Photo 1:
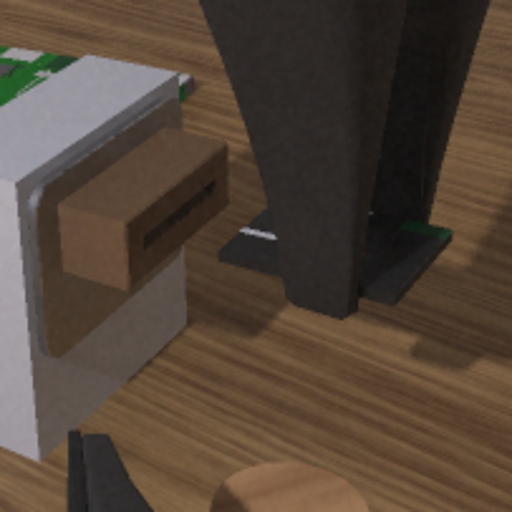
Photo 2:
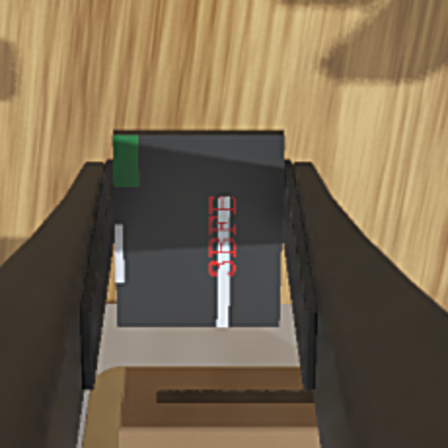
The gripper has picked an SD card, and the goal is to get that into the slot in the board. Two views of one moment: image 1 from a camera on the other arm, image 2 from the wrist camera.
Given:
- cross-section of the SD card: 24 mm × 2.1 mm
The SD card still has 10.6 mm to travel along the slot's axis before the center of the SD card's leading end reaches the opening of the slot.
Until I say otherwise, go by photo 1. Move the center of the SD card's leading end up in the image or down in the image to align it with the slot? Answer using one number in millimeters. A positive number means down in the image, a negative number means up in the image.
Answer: 1.1

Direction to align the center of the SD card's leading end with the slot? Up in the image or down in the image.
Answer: down

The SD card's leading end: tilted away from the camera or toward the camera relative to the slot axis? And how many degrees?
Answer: away, 1 deg

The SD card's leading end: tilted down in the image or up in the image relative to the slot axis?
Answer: down

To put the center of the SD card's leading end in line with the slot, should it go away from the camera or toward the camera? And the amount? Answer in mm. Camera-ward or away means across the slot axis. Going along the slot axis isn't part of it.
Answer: toward, 6.6 mm

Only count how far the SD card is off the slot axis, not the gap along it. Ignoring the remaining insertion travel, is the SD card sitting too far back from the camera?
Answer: Yes.
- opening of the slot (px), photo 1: [180, 213]
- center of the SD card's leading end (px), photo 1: [251, 225]
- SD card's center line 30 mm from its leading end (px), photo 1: [413, 264]
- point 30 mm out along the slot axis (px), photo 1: [337, 255]
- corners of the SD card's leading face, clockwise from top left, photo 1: [217, 250], [282, 192], [282, 202], [217, 261]
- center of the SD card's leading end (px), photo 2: [198, 323]
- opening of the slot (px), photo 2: [239, 396]
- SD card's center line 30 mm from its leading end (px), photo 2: [198, 144]
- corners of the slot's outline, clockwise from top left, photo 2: [157, 389], [321, 389], [323, 402], [156, 402]
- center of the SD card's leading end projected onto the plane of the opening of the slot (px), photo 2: [198, 383]
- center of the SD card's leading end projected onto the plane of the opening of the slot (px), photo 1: [198, 211]

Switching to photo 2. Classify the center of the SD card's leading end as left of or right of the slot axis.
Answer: left

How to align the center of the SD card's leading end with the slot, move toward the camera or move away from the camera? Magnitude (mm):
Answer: toward, 2.4 mm

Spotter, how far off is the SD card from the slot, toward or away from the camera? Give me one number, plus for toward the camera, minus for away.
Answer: -2.4 mm
